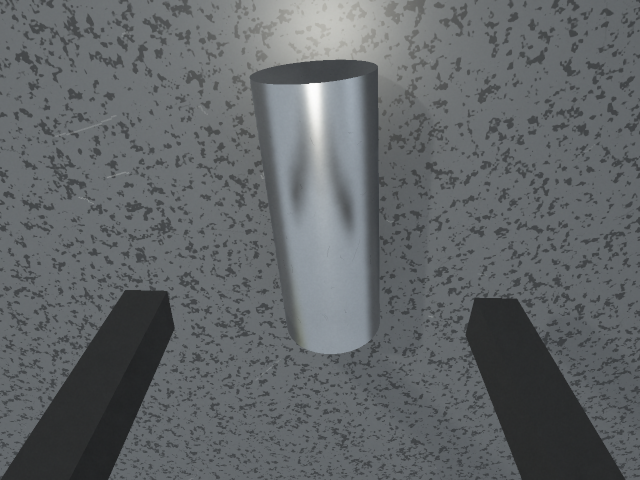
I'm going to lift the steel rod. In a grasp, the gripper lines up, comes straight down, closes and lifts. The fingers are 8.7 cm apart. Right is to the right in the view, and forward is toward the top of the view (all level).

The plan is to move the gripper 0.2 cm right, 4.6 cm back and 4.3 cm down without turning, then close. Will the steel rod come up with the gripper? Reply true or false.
false

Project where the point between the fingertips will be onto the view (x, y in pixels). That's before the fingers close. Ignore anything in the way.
(326, 329)

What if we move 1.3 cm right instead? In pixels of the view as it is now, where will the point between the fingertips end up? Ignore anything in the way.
(365, 312)

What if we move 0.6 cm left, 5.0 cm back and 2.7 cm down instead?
(307, 363)

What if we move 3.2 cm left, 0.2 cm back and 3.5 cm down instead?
(233, 252)

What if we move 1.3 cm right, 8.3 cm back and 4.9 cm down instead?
(348, 379)

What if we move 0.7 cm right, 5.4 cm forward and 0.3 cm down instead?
(348, 125)

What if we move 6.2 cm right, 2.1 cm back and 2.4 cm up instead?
(549, 432)

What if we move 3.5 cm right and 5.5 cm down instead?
(410, 223)
